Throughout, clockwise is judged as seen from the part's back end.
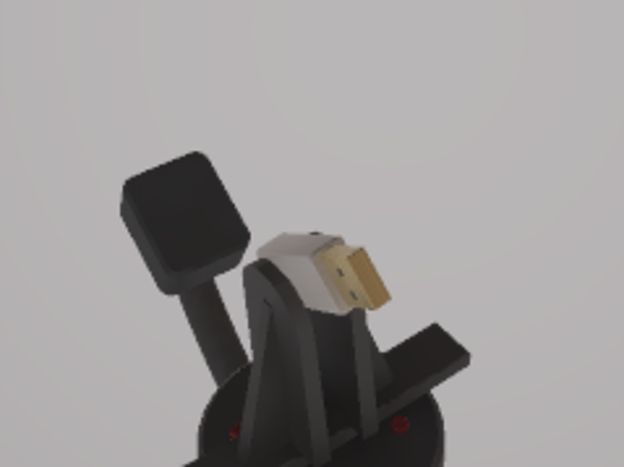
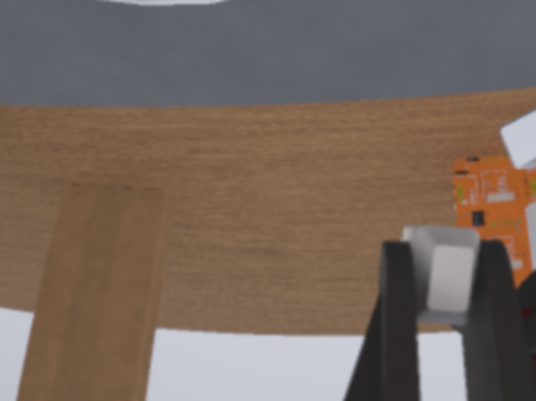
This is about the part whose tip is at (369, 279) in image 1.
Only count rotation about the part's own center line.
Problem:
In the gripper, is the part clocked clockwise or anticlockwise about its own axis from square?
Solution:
Clockwise
